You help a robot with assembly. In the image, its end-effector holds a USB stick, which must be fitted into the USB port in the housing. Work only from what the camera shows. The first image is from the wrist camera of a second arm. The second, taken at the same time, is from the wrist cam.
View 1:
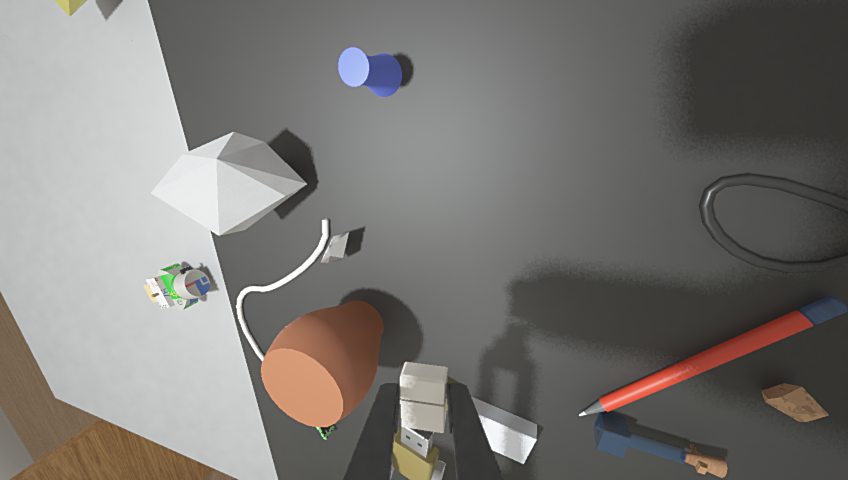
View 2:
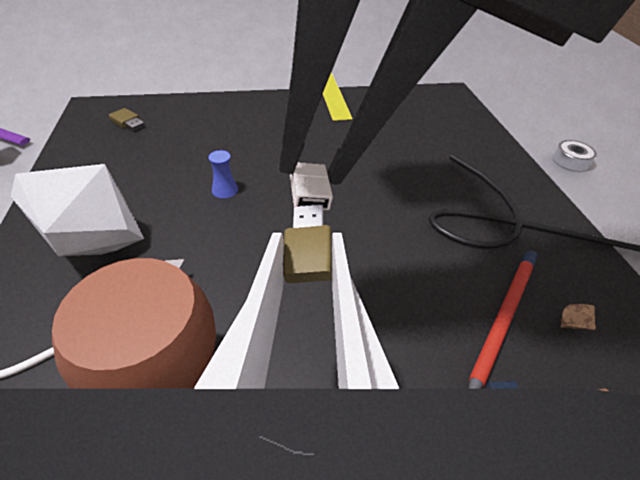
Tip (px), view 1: [417, 427]
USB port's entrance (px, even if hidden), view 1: [424, 421]
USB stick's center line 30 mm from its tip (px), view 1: [413, 467]
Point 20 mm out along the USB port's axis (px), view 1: [424, 458]
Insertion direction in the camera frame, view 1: [0.00, -0.93, -0.37]
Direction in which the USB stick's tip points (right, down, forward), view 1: [0.07, -0.84, -0.53]
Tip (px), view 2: [308, 209]
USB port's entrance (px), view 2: [313, 202]
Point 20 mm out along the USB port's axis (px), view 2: [319, 235]
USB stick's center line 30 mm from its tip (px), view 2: [307, 269]
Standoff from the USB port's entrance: 4.1 mm
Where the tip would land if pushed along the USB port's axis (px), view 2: [307, 202]
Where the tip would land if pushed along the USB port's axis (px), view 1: [417, 420]
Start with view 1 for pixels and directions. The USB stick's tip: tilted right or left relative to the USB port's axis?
Right
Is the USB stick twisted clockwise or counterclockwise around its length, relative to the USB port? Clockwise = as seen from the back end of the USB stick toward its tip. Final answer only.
Counterclockwise
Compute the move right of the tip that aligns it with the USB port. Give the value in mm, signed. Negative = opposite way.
+2.4
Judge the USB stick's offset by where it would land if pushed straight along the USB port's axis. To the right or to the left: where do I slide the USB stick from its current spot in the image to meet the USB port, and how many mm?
To the right, 2.4 mm
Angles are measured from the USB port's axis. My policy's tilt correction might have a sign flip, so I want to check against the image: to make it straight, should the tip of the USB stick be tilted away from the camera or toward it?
The tip should be tilted away from the camera.
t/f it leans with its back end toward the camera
false
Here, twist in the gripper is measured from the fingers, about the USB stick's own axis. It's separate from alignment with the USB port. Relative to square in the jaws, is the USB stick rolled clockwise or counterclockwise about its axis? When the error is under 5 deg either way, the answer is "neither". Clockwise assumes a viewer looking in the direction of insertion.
Counterclockwise
